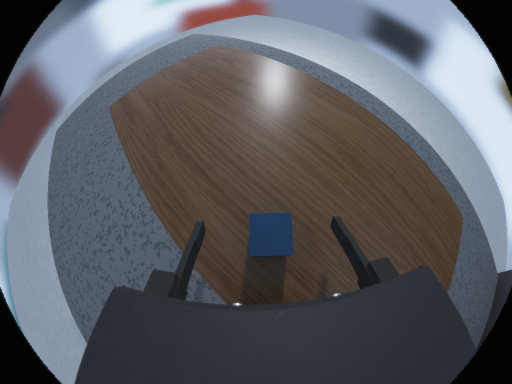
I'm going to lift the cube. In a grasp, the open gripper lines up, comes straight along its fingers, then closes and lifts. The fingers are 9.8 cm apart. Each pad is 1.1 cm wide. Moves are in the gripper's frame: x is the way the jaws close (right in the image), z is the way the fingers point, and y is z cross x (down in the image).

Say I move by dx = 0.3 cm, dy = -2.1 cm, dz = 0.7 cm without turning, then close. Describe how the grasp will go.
The fingers miss it, and close on air.

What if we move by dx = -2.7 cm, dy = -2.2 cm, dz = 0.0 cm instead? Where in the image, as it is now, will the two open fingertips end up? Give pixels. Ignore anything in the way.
(165, 201) and (301, 198)
